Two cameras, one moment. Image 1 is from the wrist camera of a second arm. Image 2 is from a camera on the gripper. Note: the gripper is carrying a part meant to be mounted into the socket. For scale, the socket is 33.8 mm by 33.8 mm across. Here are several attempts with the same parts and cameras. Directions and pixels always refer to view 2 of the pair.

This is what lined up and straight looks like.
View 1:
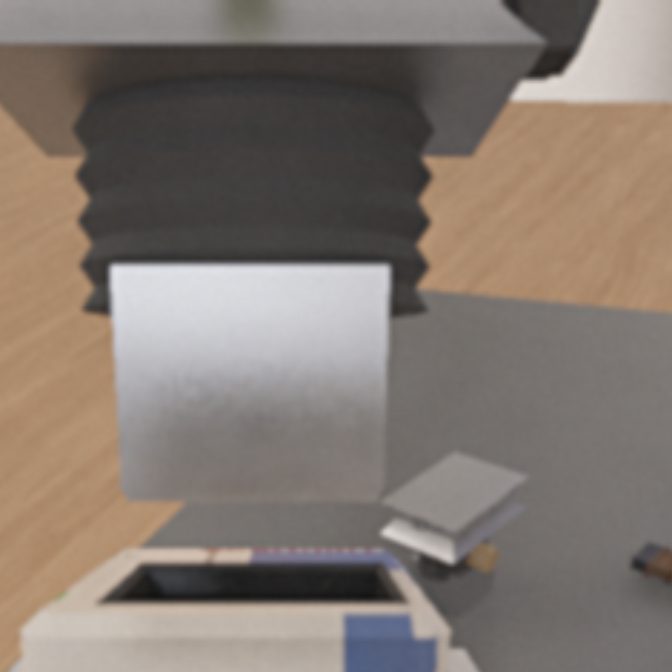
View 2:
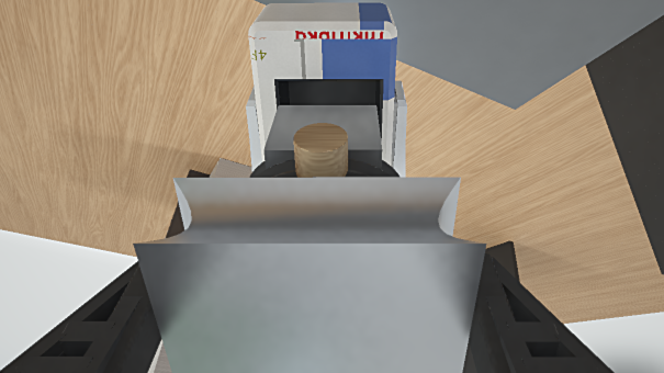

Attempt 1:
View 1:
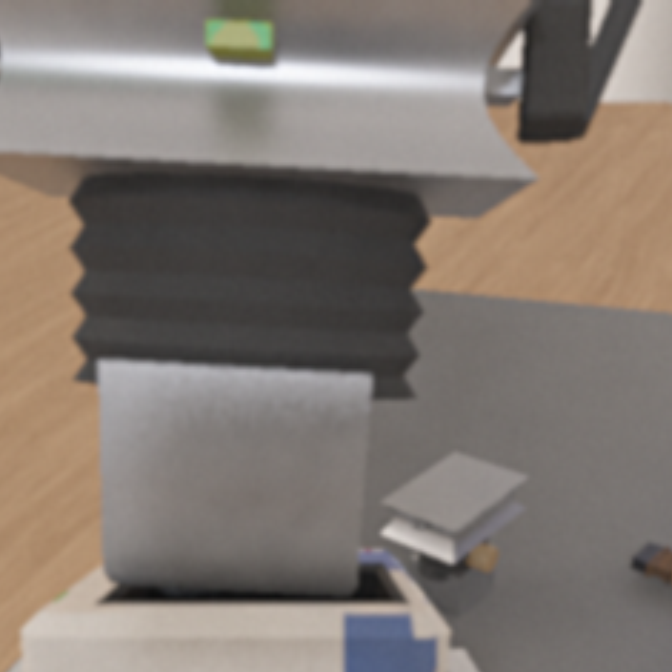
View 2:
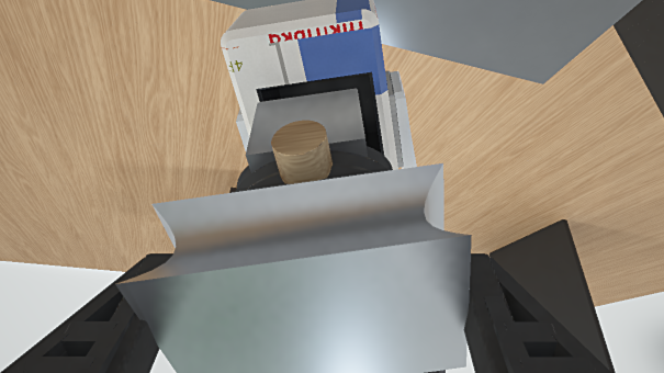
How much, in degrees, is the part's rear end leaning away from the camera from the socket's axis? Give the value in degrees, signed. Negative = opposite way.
5

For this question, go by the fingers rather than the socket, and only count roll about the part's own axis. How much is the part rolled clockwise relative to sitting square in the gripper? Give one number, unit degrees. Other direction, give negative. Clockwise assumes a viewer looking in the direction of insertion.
-7
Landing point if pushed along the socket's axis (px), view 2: (316, 128)

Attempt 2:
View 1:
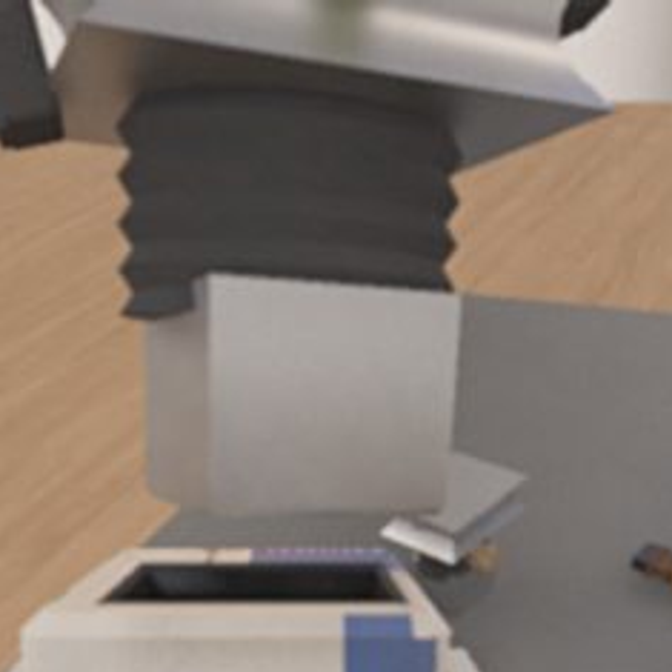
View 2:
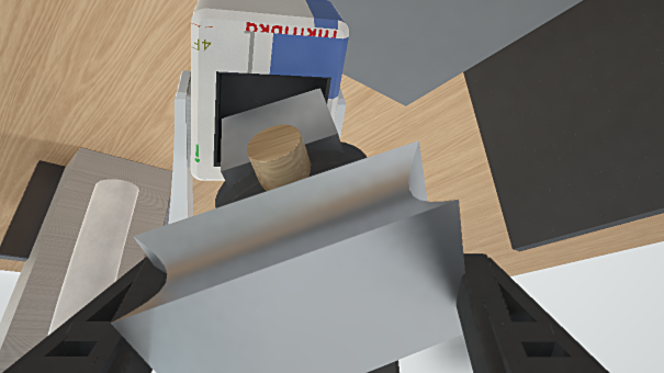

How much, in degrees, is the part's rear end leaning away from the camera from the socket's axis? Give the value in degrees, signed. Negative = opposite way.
1

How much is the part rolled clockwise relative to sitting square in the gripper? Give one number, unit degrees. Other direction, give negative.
-12
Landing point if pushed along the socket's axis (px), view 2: (282, 122)
